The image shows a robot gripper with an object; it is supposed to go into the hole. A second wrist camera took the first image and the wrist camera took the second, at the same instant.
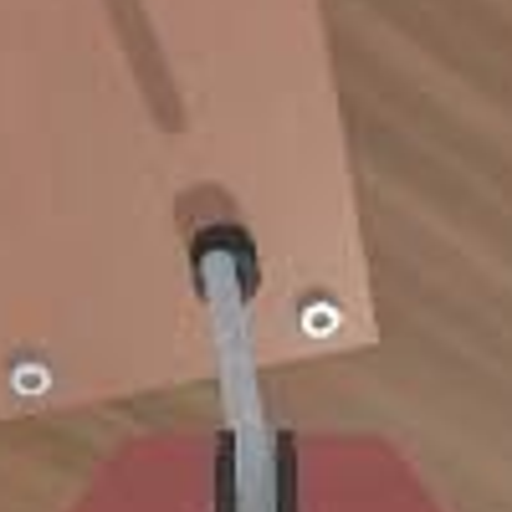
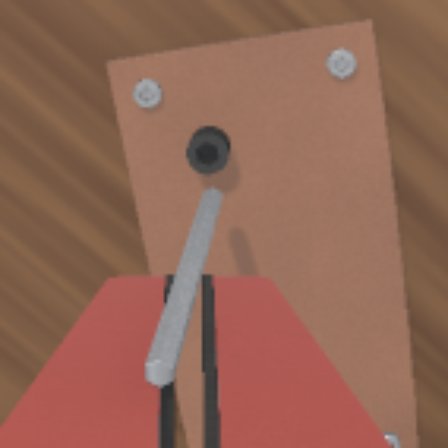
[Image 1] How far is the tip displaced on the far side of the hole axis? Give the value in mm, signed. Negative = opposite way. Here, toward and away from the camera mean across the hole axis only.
-5
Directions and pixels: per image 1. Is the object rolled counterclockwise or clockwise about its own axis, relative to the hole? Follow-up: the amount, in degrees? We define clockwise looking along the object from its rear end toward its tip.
Can't tell exactly from this view: somewhere between 42 degrees clockwise and 5 degrees clockwise. I'd look again from closer, or from another side.
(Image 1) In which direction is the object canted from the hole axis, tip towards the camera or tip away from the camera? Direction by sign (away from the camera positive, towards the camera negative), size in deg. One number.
0
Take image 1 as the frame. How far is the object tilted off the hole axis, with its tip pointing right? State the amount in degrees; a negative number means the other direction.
-1
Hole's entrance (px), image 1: (226,280)
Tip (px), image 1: (217,262)
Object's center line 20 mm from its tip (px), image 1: (243,414)
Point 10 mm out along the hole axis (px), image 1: (236,349)
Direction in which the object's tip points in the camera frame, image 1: [-0.12, -0.63, 0.77]
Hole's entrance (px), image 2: (207,154)
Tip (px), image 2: (212,196)
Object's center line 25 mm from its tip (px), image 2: (192,263)
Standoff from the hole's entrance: 4 mm
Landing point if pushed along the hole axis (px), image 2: (214,187)
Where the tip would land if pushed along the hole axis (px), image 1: (213,235)
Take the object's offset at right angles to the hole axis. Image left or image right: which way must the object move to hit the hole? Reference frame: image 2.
Image left
